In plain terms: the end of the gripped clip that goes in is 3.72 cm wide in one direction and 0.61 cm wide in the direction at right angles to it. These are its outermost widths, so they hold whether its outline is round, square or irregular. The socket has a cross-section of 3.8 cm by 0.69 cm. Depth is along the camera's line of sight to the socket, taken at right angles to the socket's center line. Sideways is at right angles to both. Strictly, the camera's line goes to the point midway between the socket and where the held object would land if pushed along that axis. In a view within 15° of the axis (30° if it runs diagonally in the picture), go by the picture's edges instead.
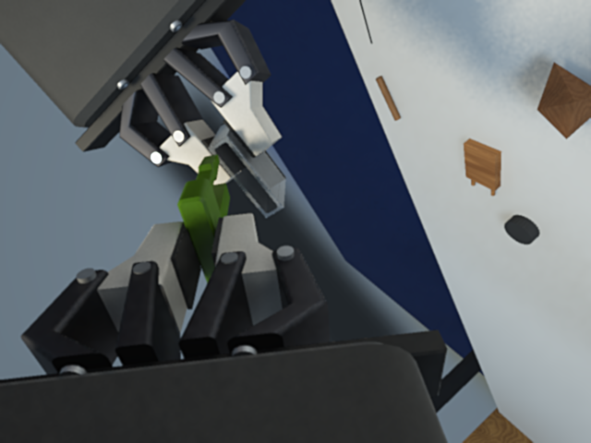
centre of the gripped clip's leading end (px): (221, 190)
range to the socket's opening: 16.9 cm
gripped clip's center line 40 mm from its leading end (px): (209, 244)
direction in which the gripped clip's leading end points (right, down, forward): [-0.07, -0.53, 0.84]
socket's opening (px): (247, 179)
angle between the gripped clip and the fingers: 0 deg
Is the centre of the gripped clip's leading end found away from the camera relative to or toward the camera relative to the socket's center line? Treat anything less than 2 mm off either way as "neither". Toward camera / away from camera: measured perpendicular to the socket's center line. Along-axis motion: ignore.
away
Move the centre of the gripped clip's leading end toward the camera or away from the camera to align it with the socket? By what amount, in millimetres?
toward, 7.1 mm
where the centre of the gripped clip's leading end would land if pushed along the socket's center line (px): (222, 186)
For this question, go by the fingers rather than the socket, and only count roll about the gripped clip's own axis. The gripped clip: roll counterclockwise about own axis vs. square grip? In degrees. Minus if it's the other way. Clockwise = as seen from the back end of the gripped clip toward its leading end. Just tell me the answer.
4
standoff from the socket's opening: 4.2 mm
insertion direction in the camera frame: [0.01, -0.52, 0.85]
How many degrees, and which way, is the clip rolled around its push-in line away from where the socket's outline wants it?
25° clockwise.
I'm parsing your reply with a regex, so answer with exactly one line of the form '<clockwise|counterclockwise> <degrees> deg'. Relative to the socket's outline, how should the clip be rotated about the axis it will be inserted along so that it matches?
counterclockwise 25 deg
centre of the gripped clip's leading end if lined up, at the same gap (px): (246, 183)
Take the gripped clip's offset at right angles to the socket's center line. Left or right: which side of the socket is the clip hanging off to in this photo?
left
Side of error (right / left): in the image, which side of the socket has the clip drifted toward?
Left
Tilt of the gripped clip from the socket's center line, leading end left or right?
left
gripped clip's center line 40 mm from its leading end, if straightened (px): (200, 243)
